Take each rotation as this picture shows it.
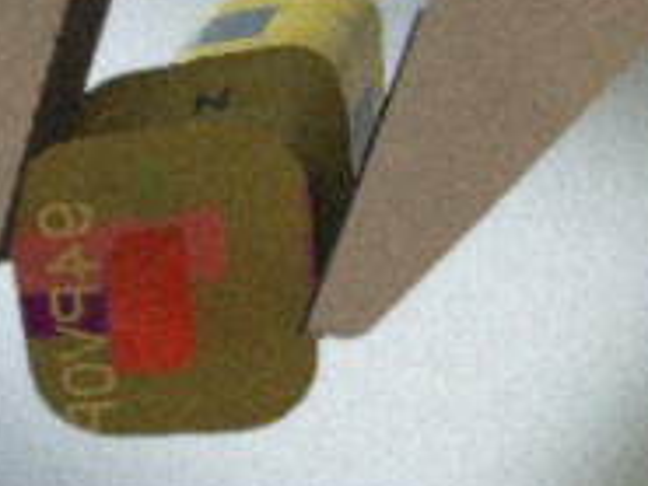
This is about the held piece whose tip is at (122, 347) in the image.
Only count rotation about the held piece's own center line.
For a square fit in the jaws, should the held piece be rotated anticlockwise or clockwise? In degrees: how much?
20° clockwise
